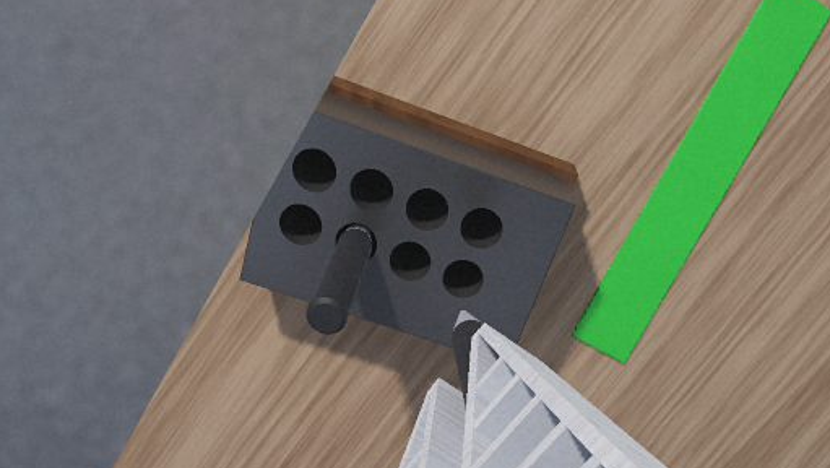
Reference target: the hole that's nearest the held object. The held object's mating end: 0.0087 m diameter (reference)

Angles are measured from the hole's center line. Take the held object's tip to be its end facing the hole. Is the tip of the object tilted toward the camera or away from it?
away

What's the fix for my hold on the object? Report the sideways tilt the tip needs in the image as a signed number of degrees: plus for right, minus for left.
5°

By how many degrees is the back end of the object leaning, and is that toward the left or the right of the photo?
5°, toward the right.

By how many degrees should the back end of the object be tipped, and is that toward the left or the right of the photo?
5°, toward the left.
